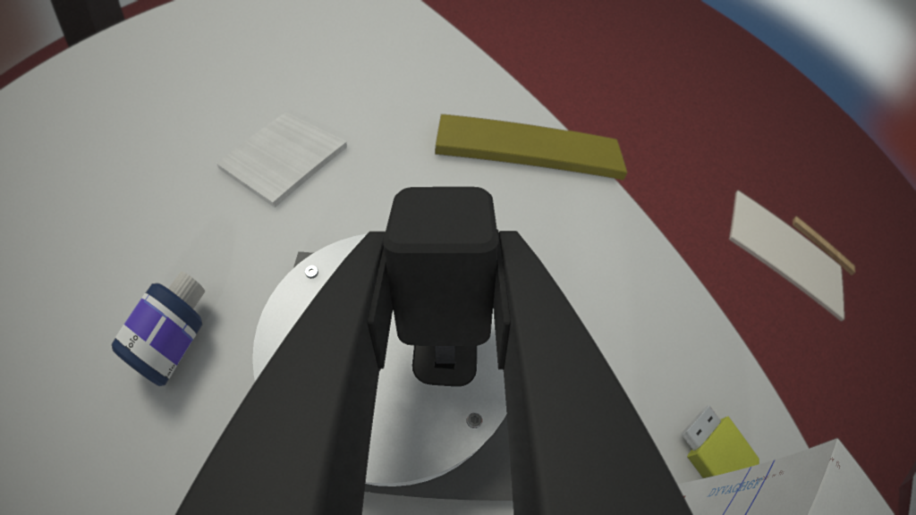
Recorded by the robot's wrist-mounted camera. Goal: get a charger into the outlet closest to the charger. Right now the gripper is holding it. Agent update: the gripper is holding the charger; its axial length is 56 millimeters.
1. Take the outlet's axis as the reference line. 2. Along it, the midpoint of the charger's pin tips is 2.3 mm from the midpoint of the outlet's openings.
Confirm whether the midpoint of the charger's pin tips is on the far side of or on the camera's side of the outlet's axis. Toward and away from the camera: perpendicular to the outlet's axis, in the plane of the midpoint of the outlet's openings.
Camera's side
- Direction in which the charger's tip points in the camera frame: [0.00, 0.78, 0.63]
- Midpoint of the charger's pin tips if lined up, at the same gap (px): (446, 345)
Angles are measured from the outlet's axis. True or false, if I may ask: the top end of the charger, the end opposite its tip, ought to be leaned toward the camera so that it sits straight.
True
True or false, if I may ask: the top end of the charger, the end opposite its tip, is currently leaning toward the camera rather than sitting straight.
False
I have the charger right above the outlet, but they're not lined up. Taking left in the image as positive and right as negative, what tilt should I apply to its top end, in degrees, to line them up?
-7°
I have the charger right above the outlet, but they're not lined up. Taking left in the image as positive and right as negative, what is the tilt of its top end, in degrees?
7°
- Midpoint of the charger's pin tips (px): (445, 347)
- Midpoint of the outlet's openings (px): (445, 348)
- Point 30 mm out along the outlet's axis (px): (451, 310)
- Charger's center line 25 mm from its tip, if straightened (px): (450, 316)
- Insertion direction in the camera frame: [-0.08, 0.56, 0.82]
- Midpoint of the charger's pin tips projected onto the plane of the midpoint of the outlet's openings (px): (445, 350)
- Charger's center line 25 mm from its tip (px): (444, 297)
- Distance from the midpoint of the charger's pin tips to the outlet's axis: 0.7 mm
